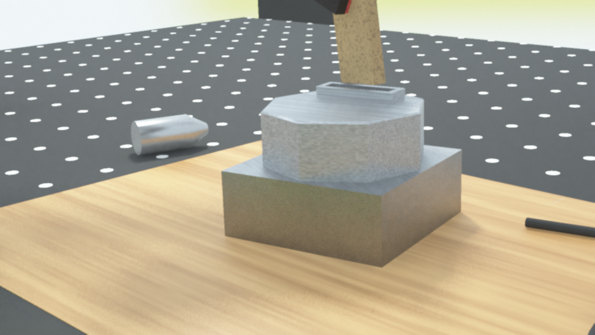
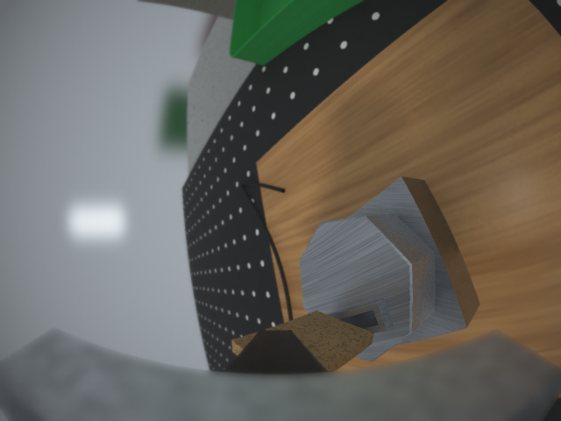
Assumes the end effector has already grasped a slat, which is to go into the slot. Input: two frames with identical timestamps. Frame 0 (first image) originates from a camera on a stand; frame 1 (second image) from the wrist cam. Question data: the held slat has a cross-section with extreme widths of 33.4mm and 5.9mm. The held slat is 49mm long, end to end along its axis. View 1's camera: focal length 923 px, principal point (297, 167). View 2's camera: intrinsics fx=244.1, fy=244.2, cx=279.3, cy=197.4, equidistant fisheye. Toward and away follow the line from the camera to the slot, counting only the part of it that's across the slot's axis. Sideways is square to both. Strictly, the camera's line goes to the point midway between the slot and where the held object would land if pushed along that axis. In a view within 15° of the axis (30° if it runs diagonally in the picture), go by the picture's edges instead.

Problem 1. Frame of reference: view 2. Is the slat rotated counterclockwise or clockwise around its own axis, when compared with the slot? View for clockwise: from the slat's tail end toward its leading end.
clockwise
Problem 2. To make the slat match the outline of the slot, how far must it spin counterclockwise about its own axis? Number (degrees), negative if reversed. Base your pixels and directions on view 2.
+32
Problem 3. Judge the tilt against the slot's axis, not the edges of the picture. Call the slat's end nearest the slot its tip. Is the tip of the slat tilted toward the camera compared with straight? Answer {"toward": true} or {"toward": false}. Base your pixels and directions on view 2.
{"toward": false}
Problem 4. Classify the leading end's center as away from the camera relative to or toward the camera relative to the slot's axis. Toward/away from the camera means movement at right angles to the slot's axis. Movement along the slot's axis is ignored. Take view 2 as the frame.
away
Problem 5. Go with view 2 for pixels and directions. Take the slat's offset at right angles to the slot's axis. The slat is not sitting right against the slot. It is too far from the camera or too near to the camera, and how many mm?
Too far from the camera, by 2 mm.
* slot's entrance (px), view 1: (359, 87)
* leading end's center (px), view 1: (362, 82)
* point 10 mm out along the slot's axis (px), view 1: (359, 66)
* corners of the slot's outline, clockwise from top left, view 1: (324, 85), (332, 83), (396, 88), (389, 91)
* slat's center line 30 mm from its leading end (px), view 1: (355, 18)
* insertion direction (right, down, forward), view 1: [0.03, 0.96, 0.27]
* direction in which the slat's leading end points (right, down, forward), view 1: [0.13, 0.97, 0.19]
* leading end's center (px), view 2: (342, 326)
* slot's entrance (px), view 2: (348, 324)
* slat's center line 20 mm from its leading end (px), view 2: (314, 341)
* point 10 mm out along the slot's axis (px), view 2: (333, 331)
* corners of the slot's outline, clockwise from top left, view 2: (323, 322), (373, 309), (378, 325), (327, 335)
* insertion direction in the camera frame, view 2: [0.83, 0.00, 0.55]
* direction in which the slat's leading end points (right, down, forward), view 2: [0.76, 0.05, 0.65]
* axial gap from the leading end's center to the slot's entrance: 0.002 m
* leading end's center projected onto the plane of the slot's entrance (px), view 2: (346, 324)
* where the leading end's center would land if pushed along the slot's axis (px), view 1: (362, 87)
